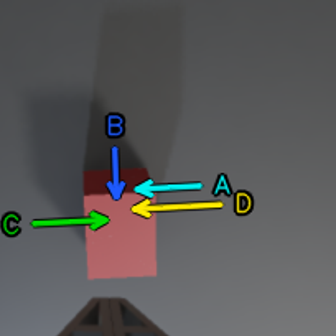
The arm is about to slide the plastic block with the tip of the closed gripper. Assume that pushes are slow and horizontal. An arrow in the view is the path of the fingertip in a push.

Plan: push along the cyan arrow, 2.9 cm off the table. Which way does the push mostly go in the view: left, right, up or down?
left

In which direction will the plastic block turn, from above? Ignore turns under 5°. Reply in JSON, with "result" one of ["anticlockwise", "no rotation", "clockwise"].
{"result": "anticlockwise"}
